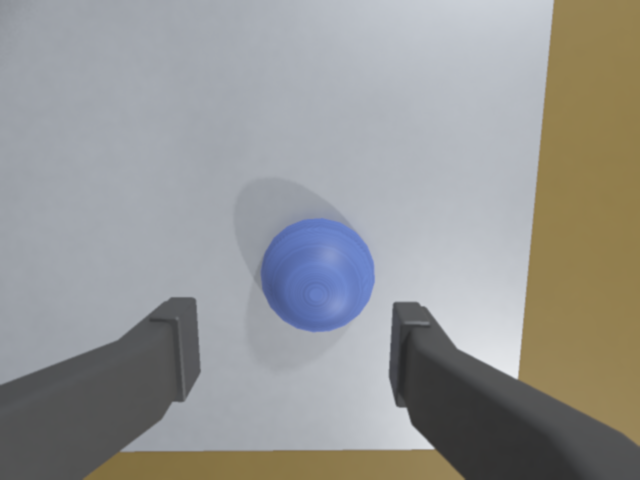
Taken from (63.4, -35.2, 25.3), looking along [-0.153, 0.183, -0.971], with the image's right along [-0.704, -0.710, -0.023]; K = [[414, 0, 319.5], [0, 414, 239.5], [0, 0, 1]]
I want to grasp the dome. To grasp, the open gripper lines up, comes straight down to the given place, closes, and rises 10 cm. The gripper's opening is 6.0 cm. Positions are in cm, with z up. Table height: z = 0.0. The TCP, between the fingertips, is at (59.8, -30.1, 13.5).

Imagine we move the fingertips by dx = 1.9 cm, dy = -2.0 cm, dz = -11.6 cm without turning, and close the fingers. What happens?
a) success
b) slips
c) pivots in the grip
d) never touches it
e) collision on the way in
d

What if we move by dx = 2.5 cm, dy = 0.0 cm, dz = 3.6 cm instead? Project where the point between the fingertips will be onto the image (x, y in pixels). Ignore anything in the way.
(199, 339)

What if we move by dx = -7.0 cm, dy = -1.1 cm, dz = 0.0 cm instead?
(466, 456)
